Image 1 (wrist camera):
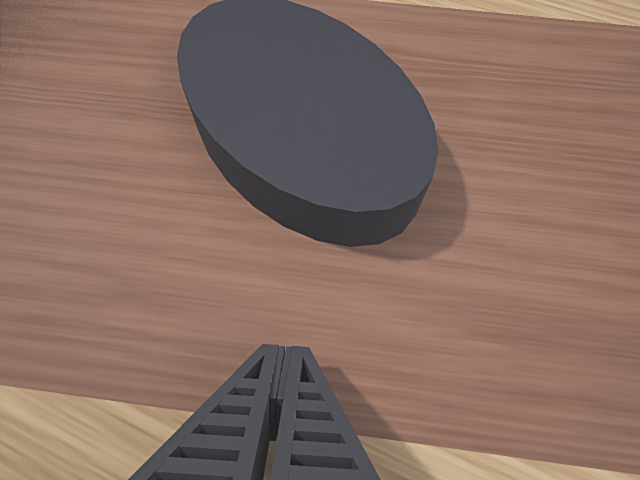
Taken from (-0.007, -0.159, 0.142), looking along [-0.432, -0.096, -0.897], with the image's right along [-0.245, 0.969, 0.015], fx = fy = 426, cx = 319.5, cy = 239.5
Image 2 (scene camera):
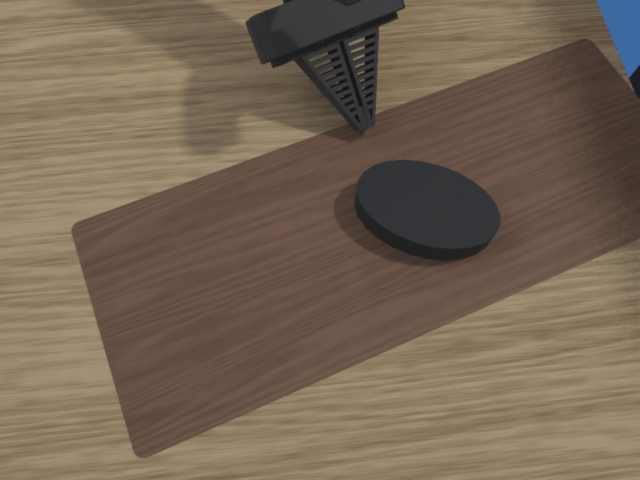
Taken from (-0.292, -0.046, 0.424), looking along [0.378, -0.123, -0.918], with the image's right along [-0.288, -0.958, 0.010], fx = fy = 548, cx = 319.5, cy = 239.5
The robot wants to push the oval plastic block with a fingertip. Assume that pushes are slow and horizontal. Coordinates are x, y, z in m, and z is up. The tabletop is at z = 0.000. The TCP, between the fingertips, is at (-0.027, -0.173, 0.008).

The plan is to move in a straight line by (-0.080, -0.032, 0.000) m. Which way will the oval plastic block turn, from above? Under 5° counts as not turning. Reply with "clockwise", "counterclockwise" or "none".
clockwise

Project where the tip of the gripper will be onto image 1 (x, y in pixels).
(264, 143)

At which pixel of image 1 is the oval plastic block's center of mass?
(301, 113)
